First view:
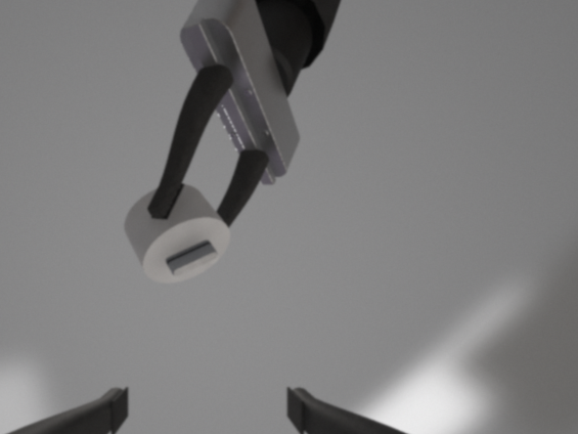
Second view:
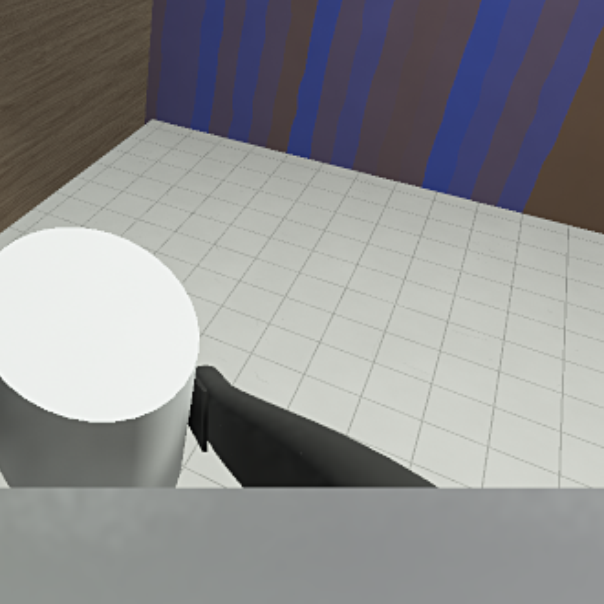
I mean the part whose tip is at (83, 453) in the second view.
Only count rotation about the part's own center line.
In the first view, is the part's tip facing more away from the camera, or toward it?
toward

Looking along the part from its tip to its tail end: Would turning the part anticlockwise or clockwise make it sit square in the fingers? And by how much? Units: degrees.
anticlockwise, 19 deg

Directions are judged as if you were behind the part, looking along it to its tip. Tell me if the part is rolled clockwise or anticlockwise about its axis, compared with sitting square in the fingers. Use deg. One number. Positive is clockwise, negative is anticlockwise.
-19

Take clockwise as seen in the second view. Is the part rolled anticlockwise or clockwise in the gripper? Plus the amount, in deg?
anticlockwise, 19 deg
